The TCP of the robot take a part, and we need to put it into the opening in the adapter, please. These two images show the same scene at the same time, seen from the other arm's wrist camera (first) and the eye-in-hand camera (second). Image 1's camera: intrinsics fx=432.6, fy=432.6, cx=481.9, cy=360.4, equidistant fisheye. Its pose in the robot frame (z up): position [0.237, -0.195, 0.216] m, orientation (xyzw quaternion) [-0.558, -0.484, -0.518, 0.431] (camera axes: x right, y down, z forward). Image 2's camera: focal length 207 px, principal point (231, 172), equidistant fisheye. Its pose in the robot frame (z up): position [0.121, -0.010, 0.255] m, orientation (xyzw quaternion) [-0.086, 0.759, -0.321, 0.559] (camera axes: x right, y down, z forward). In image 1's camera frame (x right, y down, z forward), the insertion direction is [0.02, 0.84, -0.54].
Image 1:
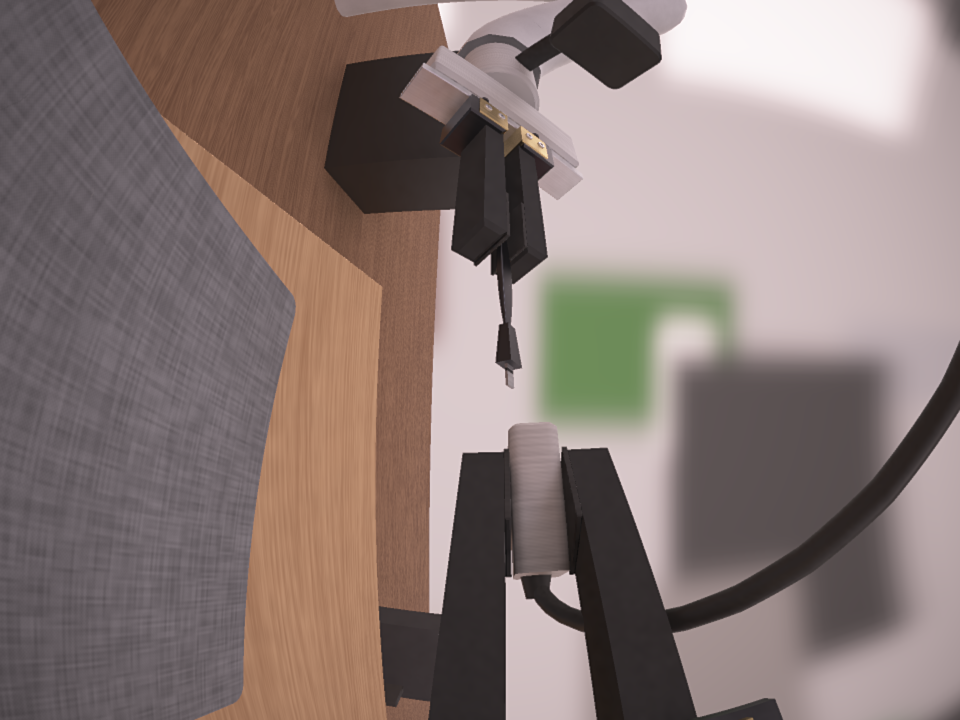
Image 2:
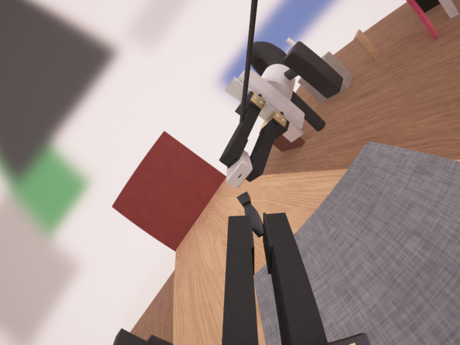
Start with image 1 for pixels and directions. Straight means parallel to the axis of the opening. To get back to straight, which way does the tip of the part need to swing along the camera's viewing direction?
Toward the camera
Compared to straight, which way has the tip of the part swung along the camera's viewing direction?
Away from the camera
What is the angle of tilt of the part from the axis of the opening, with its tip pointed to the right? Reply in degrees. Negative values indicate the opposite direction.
-1
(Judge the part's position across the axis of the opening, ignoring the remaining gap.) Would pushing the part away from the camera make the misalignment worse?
Yes
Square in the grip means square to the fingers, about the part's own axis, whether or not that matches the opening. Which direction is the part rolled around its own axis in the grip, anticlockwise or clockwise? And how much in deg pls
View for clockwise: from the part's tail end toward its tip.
Hard to tell from this view: probably between 1 deg clockwise and 31 deg anticlockwise. I'd look again from closer, or from another side.
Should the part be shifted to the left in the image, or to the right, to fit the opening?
It should be shifted to the right.
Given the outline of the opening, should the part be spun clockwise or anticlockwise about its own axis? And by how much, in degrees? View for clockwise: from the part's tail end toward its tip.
Hard to tell from this view: probably between 12 deg anticlockwise and 43 deg anticlockwise. I'd look again from closer, or from another side.
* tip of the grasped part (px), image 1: (510, 386)
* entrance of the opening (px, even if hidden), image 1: (527, 439)
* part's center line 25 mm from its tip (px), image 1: (506, 315)
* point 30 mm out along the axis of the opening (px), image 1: (520, 350)
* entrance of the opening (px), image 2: (240, 176)
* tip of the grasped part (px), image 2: (241, 193)
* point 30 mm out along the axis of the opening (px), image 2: (242, 193)
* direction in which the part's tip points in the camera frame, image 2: [-0.11, -0.25, 0.96]
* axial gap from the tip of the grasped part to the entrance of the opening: 19.7 mm
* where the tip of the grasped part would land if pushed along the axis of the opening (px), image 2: (240, 182)
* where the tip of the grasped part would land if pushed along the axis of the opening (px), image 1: (513, 445)
